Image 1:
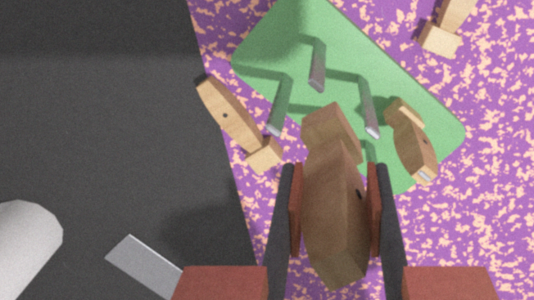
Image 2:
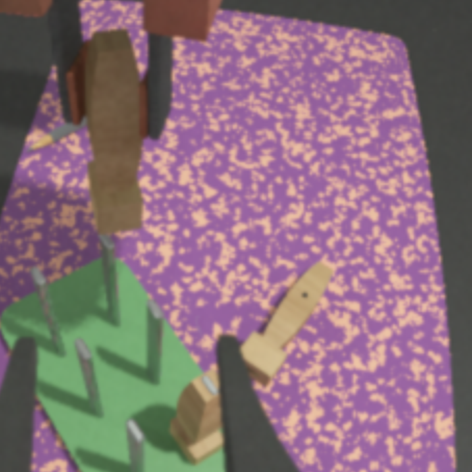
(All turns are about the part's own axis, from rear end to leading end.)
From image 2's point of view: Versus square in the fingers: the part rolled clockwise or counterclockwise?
counterclockwise

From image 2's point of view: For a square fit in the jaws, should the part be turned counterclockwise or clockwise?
clockwise

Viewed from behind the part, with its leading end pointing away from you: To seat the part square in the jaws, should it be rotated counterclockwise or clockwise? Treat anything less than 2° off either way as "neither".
clockwise
